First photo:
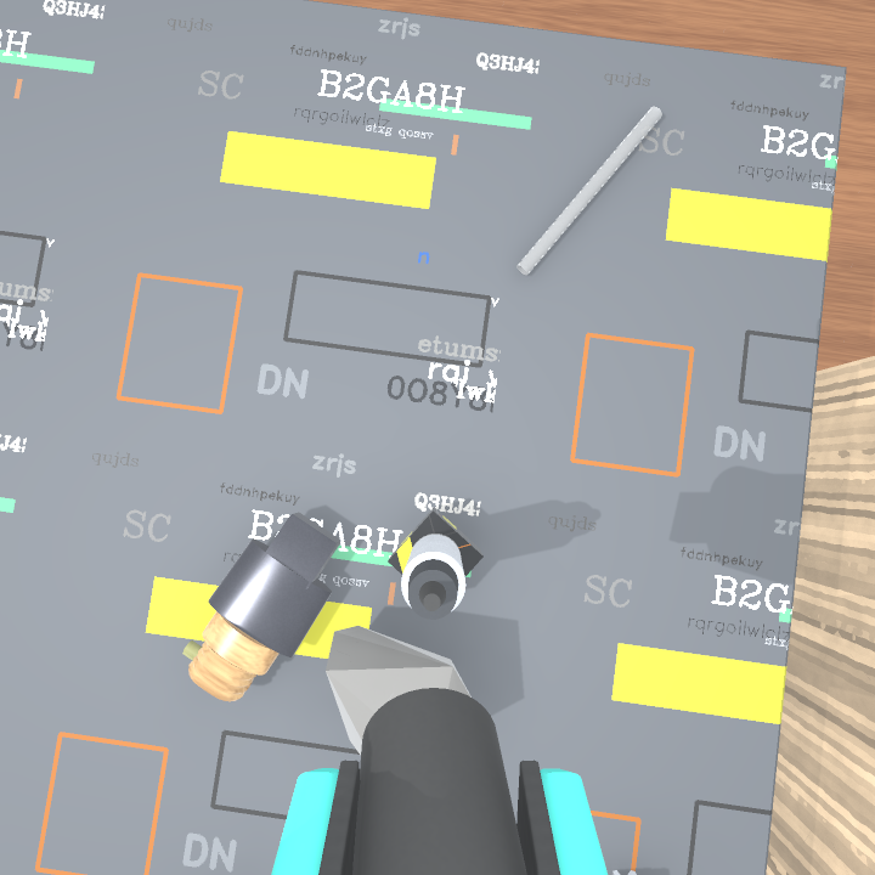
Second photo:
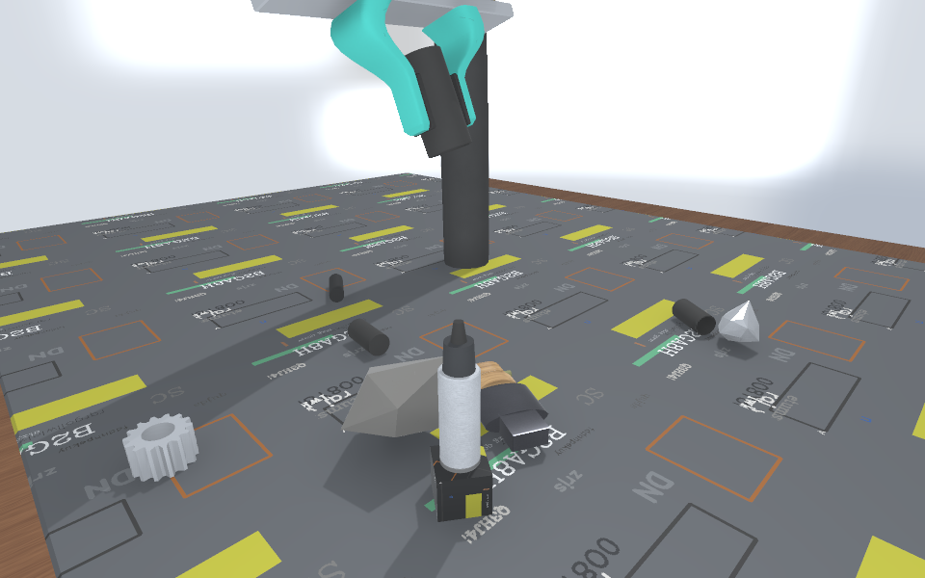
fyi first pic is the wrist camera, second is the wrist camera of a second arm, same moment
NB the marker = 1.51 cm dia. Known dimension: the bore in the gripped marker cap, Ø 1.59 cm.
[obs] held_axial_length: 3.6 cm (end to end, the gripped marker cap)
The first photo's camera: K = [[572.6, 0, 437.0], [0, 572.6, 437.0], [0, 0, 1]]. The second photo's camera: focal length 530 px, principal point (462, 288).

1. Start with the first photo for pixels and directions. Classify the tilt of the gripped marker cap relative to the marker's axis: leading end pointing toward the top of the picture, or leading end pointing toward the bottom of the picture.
Up

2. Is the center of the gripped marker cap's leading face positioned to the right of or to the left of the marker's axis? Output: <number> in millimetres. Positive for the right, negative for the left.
+1.1

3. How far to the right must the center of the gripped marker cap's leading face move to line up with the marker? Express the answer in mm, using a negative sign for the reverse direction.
-1.1

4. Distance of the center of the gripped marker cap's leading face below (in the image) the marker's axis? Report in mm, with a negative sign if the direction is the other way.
+2.1

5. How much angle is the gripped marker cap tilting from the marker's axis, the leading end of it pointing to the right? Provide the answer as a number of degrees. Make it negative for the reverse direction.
-4

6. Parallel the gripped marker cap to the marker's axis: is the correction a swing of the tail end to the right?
No
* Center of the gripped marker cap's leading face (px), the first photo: (429, 742)
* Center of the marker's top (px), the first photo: (431, 602)
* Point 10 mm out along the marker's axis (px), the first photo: (431, 611)
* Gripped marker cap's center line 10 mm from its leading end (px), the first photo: (434, 811)
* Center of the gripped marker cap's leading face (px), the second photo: (450, 150)
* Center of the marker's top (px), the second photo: (458, 321)
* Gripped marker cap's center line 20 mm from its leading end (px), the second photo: (432, 99)
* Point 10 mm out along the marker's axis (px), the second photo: (458, 300)
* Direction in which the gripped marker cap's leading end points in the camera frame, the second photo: [0.33, 0.92, 0.19]
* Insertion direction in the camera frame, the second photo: [0.01, 0.93, 0.36]
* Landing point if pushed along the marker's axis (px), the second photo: (453, 320)
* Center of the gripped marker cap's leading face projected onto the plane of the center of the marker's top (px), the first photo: (436, 610)

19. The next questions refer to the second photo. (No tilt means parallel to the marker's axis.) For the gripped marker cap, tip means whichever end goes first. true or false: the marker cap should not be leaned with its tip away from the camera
false

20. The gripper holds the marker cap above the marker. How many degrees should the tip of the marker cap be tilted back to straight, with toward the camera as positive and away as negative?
-10°
